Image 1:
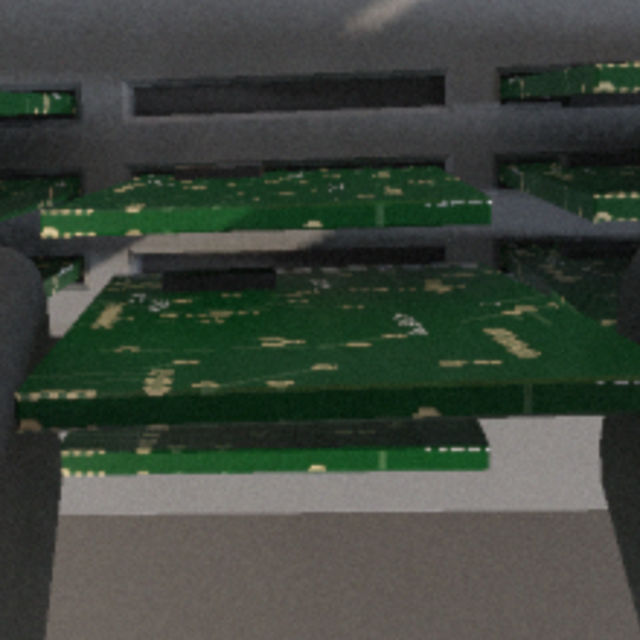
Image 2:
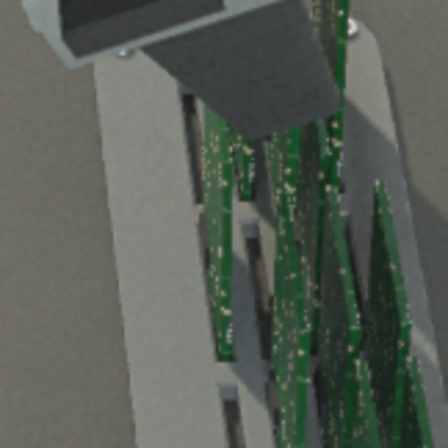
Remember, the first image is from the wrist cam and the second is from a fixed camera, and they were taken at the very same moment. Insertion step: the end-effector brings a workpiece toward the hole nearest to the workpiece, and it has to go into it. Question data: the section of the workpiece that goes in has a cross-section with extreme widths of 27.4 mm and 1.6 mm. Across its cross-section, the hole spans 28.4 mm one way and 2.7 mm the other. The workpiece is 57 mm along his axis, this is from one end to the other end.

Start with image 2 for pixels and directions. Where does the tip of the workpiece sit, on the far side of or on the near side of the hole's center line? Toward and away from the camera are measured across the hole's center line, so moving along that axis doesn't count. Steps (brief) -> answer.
Tip at (274, 186), hole at (261, 287)
Gap along the axis ≈ 28.6 mm
Pushed straight in, it lands at (271, 293)
Its miss has a component of 5.9 px to the near side
Scale that way ≈ 4.76 px/mm
Offset = 5.9 / 4.76 = 1.2 mm
Answer: near side
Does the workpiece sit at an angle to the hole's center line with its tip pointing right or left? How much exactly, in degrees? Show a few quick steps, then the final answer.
Tip at (274, 186)
10 mm back along its center line: (277, 149)
If it were straight, that would be at (275, 146)
The difference has a component of 1.3 px right
At about 6.31 px/mm, that's 1.3 / 6.31 = 0.2 mm
Its rear end leans asin(0.2 / 10) = 1° that way, so its tip points left
Answer: left, 1°
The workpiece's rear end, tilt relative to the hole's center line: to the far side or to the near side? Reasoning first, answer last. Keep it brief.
If it were straight, the workpiece would be seen about 39° from end-on
It's seen about 36° from end-on
Its rear end leans 39 - 36 = 3° to the near side, so its tip points to the far side
Answer: near side
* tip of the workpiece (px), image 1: (297, 279)
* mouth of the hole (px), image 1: (288, 264)
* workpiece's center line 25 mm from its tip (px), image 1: (313, 316)
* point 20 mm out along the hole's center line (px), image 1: (281, 288)
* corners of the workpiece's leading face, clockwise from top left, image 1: (114, 274), (482, 262), (482, 283), (115, 296)
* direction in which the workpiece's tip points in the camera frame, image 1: [0.03, -0.20, 0.98]
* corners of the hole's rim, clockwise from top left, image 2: (243, 222), (258, 220), (279, 355), (263, 356)
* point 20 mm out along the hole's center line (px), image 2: (263, 213)
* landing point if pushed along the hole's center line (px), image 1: (304, 247)
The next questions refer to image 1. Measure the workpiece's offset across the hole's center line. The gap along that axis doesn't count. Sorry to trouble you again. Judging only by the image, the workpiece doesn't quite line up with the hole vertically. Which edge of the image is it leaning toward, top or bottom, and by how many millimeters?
Top, 1.6 mm
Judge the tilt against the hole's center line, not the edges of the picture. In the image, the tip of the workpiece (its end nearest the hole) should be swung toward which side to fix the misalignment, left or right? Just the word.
right
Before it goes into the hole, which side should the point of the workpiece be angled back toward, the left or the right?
It should be angled back toward the right.
